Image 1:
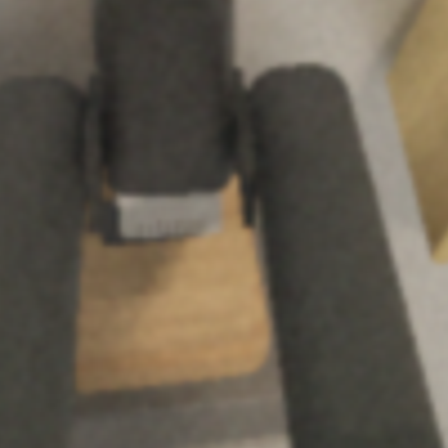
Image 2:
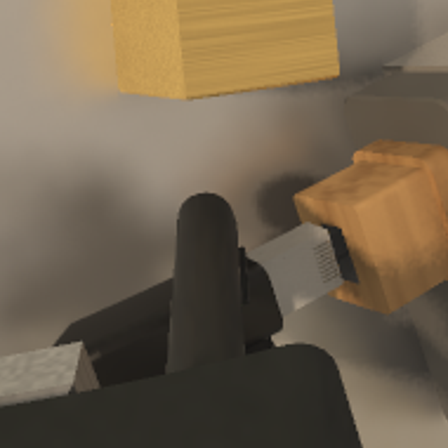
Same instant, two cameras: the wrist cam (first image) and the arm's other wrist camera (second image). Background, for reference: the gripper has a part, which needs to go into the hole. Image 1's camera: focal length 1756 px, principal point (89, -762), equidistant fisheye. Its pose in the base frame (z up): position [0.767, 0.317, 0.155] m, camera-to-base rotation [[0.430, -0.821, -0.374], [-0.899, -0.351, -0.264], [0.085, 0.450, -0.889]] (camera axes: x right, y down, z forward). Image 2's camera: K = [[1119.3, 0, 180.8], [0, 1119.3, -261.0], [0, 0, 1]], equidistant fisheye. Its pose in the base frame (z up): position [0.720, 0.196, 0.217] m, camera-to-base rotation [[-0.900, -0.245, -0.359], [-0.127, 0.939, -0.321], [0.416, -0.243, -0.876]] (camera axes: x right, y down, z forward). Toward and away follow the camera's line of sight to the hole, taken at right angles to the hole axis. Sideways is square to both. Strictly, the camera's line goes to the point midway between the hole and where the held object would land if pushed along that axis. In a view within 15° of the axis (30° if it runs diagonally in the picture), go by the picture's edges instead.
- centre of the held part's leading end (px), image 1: (171, 214)
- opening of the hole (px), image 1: (149, 218)
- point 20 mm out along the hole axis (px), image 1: (144, 130)
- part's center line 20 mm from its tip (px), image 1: (167, 122)
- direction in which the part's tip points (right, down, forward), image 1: [0.05, 0.89, 0.45]
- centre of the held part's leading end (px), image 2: (326, 252)
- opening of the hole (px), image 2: (340, 253)
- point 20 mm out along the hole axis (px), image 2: (249, 302)
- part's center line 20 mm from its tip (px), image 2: (232, 301)
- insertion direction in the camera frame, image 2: [0.85, -0.23, 0.47]
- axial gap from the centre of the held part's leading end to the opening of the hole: 3.6 mm
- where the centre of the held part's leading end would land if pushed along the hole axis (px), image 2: (341, 243)
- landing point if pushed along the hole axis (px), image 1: (171, 228)
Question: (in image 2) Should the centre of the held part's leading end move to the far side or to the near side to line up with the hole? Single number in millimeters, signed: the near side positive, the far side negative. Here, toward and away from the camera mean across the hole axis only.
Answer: -2.7
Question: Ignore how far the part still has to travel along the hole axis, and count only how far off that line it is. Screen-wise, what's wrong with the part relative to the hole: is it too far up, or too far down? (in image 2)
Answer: It's too far up on the screen.
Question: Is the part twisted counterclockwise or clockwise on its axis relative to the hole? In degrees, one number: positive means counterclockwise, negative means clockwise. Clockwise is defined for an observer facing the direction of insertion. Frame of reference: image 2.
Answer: -5
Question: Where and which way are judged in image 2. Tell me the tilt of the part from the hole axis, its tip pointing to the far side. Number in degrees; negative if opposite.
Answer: -1
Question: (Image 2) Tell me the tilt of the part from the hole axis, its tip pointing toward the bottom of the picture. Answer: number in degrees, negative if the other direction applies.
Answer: 0
